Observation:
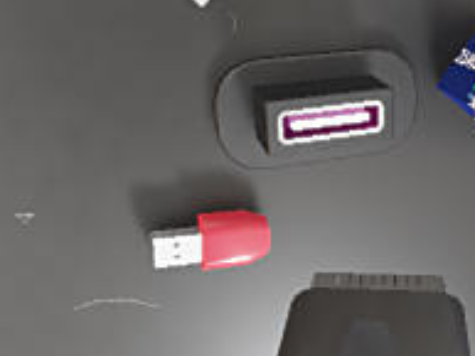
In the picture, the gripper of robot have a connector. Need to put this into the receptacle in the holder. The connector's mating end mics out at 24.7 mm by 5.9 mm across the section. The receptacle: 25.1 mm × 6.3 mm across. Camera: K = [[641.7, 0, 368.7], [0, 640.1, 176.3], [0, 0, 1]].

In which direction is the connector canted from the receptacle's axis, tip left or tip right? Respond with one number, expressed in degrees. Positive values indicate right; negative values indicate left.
24
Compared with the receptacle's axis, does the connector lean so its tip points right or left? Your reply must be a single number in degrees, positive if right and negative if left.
24
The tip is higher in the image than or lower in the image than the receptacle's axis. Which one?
Lower
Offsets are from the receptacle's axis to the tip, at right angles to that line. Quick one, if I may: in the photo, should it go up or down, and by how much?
Up, 17.3 mm
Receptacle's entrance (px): (332, 122)
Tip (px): (378, 286)
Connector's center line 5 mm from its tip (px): (377, 301)
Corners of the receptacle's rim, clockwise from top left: (281, 116), (379, 104), (379, 127), (283, 140)
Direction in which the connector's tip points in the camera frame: [0.05, -0.42, 0.91]
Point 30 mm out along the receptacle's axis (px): (376, 164)
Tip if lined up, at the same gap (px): (412, 198)
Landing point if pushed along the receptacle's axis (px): (308, 189)
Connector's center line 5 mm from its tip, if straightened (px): (388, 300)
